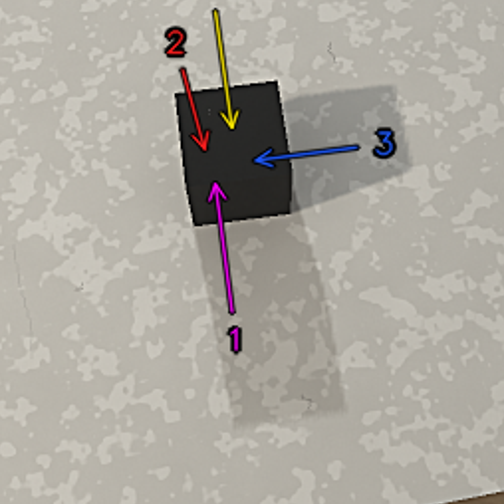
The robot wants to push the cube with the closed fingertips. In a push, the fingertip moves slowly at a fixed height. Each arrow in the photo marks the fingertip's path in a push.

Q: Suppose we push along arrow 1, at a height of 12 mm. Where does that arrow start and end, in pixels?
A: From (232, 312) to (215, 183)

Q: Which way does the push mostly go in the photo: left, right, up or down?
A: up

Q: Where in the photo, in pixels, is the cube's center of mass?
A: (234, 155)

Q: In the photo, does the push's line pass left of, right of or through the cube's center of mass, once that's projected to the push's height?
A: Left of it

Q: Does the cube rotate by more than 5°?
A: Yes
